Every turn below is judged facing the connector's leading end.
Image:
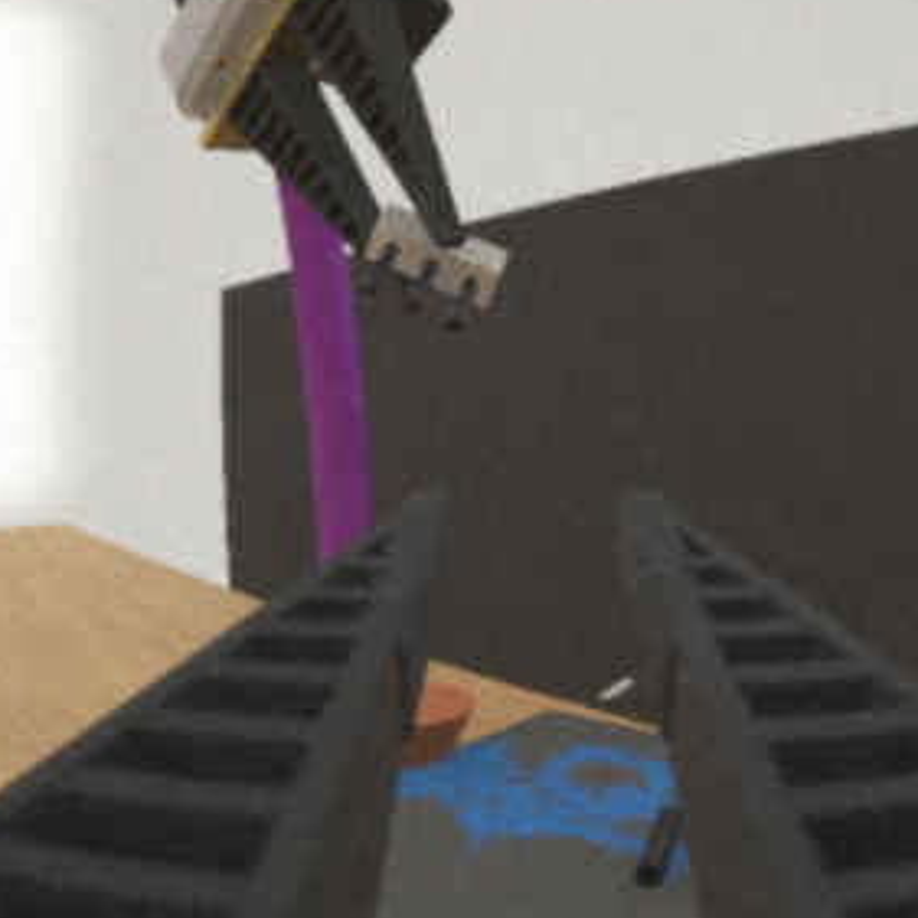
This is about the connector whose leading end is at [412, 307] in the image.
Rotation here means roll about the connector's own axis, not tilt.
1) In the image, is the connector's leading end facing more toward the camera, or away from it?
Toward

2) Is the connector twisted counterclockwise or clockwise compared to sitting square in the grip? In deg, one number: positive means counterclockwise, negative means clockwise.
15
